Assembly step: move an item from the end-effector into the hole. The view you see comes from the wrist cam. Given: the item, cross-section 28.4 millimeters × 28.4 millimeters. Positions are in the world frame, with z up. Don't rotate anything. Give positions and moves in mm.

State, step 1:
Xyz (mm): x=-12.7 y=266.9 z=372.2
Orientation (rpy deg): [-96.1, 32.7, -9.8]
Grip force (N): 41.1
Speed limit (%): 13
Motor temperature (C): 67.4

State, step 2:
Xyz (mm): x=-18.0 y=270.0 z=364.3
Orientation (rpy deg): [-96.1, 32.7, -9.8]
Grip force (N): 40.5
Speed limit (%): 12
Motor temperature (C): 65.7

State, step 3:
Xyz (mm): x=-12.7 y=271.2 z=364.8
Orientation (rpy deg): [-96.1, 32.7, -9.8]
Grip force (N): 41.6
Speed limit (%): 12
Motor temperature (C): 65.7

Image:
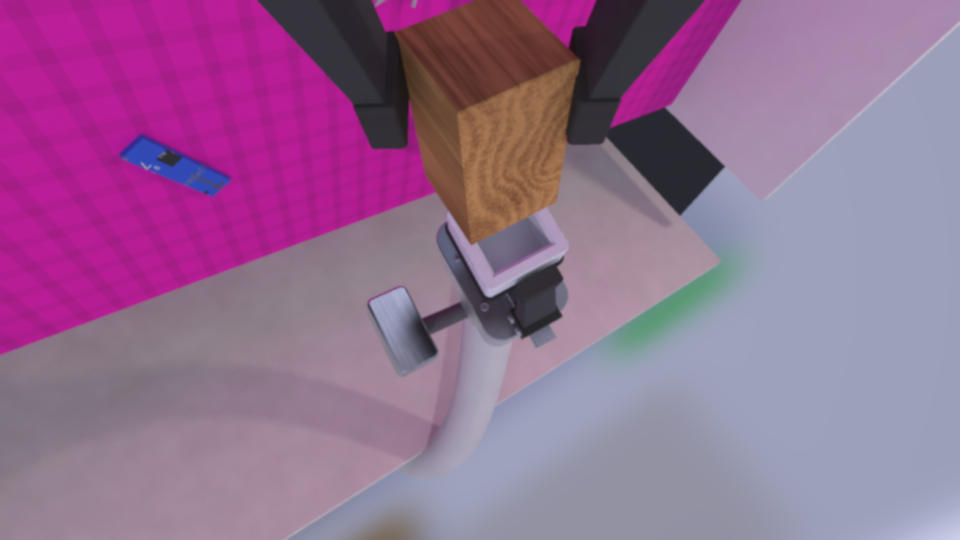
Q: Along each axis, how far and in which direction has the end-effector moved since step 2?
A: x=5.3 y=1.2 z=0.5
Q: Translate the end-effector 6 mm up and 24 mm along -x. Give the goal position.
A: x=-36.7 y=271.2 z=370.8
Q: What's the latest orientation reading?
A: [-96.1, 32.7, -9.8]
